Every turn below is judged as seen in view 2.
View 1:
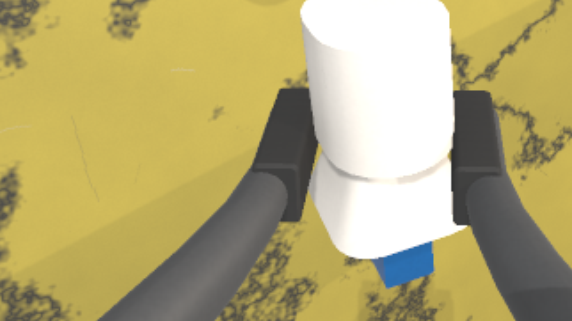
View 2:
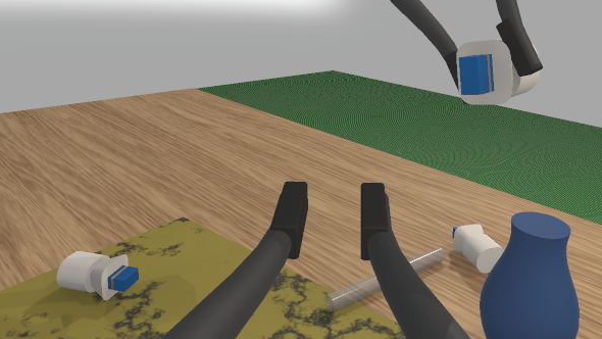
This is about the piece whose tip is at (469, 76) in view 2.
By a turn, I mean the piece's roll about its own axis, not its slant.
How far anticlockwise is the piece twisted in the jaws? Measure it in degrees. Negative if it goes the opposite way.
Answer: -23
